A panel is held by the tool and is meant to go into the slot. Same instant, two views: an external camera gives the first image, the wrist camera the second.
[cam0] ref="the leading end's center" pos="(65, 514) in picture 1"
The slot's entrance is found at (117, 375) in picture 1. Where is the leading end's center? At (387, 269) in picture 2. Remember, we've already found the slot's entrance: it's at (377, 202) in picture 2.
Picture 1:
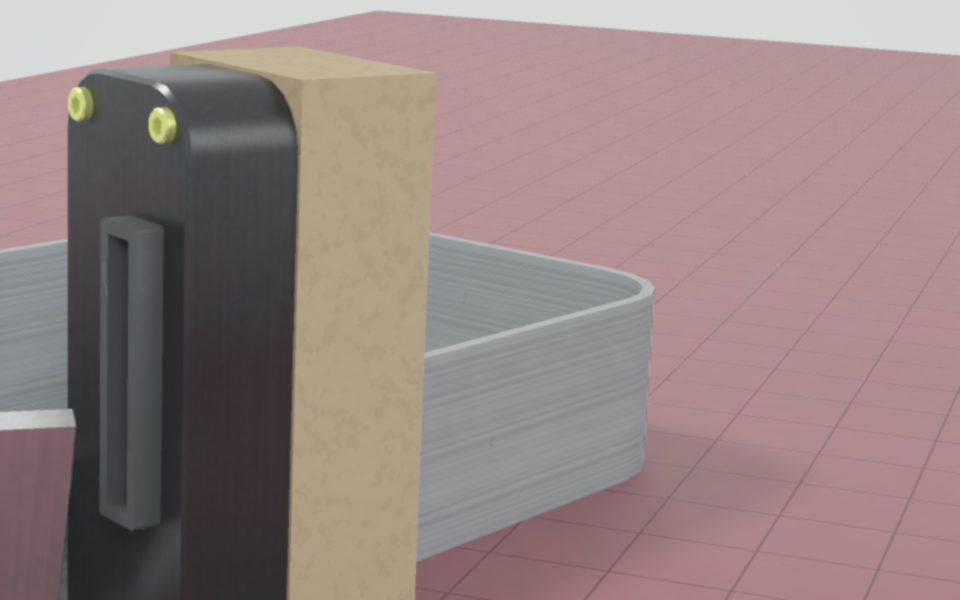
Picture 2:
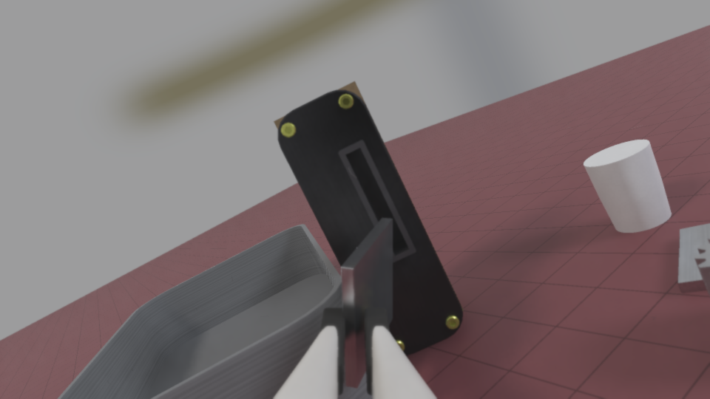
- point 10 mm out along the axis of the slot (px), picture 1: (52, 385)
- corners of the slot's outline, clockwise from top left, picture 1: (107, 233), (128, 240), (126, 514), (106, 504)
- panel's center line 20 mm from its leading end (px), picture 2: (370, 297)
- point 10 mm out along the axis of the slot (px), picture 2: (379, 207)
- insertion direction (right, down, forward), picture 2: [0.00, -0.16, 0.99]
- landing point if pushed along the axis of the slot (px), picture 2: (387, 265)
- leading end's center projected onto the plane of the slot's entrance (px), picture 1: (92, 509)

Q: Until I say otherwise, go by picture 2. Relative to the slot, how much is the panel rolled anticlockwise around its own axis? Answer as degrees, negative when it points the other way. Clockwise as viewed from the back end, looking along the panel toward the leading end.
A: -26

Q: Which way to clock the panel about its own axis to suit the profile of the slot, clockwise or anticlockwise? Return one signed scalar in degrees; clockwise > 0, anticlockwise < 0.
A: -26

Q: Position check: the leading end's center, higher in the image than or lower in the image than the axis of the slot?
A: lower

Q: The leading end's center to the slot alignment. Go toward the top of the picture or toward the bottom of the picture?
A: up

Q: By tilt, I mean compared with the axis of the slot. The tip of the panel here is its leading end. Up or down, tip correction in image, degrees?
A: Down 9°

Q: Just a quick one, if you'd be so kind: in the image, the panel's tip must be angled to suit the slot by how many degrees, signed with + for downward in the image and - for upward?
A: +9°

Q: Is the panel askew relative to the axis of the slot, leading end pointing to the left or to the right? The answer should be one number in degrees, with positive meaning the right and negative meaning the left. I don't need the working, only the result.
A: 19

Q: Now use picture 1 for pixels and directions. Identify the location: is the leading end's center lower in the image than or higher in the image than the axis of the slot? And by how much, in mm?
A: 17.9 mm lower

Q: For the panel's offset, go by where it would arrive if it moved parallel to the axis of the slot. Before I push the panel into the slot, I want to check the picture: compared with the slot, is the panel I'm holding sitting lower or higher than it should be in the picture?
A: lower
